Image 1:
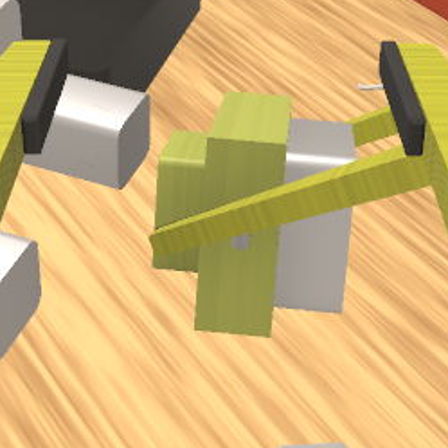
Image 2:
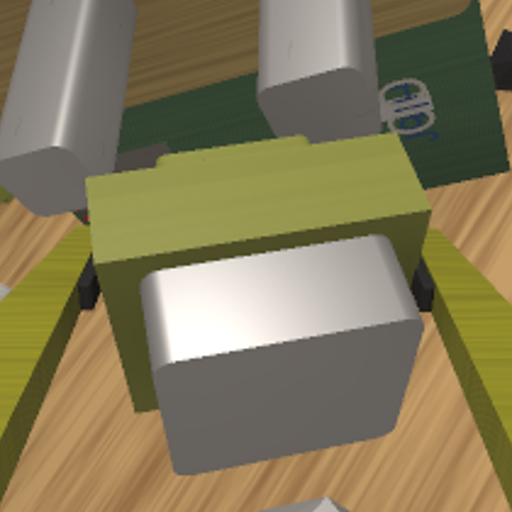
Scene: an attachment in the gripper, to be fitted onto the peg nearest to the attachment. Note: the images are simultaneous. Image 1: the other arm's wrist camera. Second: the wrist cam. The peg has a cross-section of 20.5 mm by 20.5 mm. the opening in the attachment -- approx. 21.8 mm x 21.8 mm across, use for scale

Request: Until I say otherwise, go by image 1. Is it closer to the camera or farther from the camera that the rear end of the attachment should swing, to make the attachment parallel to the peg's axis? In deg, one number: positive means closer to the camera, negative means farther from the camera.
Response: +10

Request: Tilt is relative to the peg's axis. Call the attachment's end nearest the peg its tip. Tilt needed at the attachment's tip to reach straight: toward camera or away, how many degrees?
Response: Away, 10°

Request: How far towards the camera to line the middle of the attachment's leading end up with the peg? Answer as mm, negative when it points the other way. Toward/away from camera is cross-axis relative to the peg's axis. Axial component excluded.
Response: -13.2

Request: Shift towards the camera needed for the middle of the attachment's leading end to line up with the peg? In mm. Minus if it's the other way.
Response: -13.2

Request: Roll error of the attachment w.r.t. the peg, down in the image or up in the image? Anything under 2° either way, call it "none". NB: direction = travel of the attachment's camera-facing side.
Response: up

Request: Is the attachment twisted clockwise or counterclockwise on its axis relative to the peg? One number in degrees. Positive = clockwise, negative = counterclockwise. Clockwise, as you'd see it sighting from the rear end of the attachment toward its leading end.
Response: +22

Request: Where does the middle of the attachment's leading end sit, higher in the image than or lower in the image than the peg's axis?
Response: lower

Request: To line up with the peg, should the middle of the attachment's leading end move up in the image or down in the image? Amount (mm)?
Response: 11.4 mm up

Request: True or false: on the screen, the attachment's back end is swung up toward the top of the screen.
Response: True

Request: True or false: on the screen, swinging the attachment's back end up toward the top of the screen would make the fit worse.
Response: True
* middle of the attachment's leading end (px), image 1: (163, 196)
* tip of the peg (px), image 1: (134, 141)
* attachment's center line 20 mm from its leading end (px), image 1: (245, 204)
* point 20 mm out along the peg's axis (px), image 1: (206, 160)
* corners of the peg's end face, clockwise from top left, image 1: (150, 88), (150, 151), (118, 195), (117, 131)
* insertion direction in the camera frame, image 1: [-0.94, -0.23, 0.25]
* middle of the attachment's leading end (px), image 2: (235, 198)
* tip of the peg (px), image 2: (320, 114)
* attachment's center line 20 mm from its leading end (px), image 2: (256, 280)
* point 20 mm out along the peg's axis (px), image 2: (323, 197)
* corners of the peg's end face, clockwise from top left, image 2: (251, 91), (358, 62), (385, 136), (288, 159)
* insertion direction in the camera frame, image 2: [0.01, -0.85, 0.53]
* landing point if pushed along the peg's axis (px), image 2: (237, 136)
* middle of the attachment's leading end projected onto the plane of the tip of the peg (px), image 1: (105, 180)

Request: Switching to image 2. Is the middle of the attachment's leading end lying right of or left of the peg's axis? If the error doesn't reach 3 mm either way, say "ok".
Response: left

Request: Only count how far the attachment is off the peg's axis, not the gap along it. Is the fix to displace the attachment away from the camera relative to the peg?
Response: No
